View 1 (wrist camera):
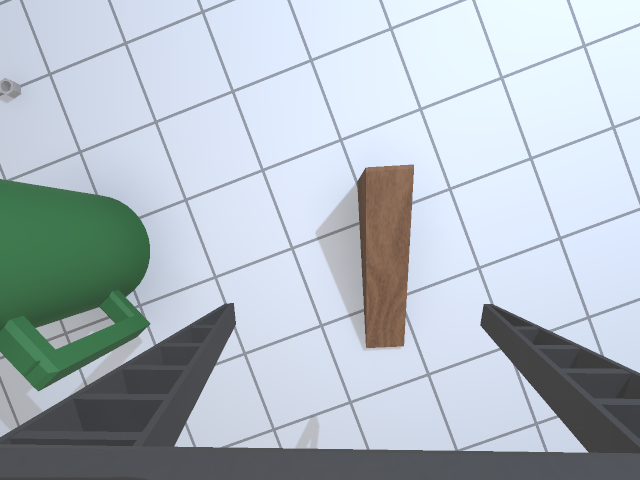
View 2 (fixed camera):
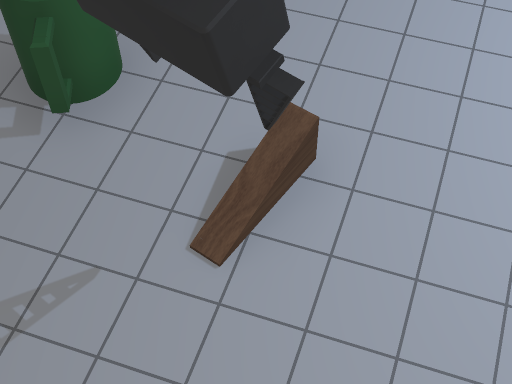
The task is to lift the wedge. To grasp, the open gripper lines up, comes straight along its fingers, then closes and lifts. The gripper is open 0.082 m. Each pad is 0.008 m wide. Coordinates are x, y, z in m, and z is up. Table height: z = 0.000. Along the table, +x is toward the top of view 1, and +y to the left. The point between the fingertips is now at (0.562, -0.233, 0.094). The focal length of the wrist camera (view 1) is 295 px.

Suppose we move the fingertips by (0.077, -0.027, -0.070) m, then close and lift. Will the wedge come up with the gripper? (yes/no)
no

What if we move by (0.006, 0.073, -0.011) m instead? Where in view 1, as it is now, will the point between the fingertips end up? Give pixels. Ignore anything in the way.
(159, 288)

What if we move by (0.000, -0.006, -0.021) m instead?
(366, 299)

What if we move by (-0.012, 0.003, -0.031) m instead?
(342, 322)

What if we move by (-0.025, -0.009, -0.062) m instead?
(362, 328)

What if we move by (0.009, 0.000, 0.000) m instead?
(357, 288)

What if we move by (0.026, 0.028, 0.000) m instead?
(274, 236)

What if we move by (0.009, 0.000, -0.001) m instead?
(356, 285)

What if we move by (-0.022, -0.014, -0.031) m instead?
(382, 344)
